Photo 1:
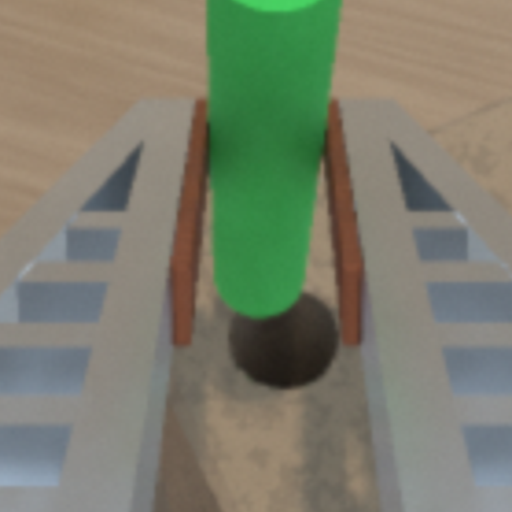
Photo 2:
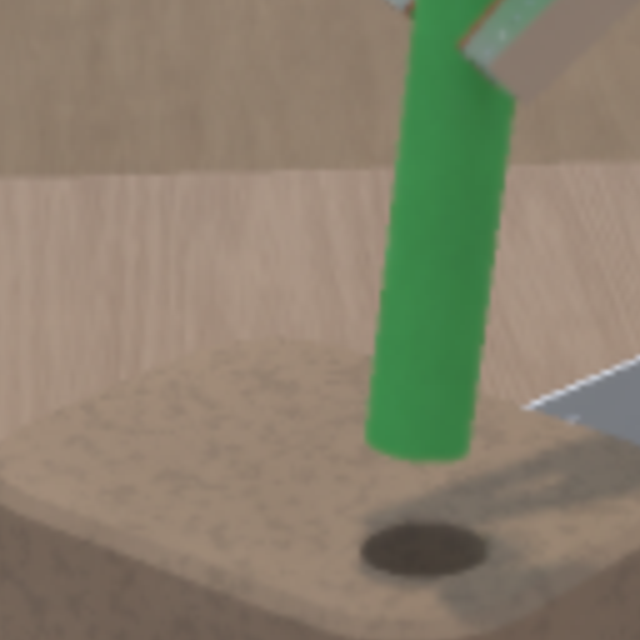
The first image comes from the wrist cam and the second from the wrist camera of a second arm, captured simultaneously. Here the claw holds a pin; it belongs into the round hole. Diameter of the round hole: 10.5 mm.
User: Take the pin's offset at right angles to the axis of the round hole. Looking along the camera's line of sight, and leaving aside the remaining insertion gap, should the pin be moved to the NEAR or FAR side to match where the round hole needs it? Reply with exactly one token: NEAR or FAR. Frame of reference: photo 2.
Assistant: FAR
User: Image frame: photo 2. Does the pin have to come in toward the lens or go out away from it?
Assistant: out
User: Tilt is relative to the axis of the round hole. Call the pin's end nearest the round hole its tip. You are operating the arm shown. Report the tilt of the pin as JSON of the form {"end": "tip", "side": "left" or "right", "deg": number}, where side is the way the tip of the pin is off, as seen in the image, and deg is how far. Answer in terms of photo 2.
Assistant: {"end": "tip", "side": "left", "deg": 8}
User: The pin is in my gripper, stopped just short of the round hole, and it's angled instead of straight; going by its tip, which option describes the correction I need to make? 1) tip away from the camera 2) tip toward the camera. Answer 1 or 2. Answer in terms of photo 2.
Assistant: 1
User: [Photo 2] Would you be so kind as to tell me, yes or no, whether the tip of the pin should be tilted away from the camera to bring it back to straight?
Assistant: Yes
